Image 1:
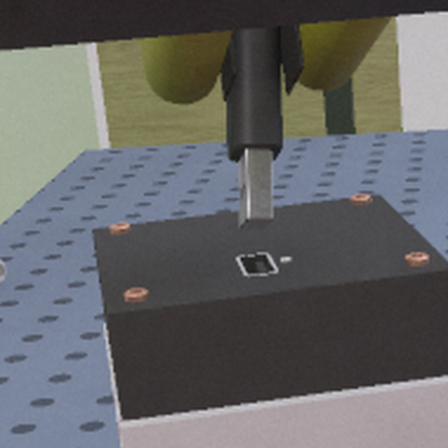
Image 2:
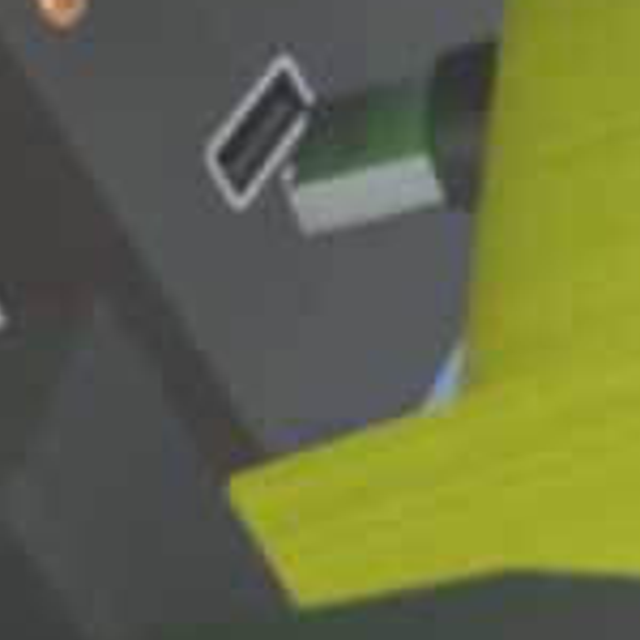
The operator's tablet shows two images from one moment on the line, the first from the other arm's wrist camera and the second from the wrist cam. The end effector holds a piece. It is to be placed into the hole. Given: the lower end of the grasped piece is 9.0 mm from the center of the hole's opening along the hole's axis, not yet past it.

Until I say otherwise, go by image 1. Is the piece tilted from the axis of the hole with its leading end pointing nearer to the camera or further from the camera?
nearer
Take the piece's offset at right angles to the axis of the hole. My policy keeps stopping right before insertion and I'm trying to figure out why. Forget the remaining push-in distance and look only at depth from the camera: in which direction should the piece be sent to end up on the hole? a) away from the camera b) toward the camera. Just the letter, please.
a
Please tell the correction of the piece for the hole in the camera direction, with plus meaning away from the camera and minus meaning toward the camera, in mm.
+6.5 mm
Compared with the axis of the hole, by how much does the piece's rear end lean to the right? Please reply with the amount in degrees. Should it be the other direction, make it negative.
5
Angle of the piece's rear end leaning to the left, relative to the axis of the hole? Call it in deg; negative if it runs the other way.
-5
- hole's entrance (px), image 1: (257, 264)
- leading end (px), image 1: (256, 224)
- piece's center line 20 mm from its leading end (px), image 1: (253, 109)
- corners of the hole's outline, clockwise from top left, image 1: (238, 257), (265, 254), (276, 272), (248, 275)
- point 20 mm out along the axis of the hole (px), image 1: (246, 154)
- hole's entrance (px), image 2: (262, 130)
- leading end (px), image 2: (304, 168)
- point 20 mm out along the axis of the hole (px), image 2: (449, 103)
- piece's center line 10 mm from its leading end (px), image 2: (422, 138)
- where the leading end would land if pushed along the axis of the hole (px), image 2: (221, 178)
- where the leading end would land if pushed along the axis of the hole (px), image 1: (260, 274)
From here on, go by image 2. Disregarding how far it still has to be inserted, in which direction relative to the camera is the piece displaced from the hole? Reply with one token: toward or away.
toward
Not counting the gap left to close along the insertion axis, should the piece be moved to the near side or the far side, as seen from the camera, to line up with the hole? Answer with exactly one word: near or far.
far
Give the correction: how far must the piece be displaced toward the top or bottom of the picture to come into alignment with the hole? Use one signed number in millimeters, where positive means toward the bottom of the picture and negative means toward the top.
-3.5 mm
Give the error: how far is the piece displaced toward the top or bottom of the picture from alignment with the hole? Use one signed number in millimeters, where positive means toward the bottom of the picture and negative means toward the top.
+3.5 mm
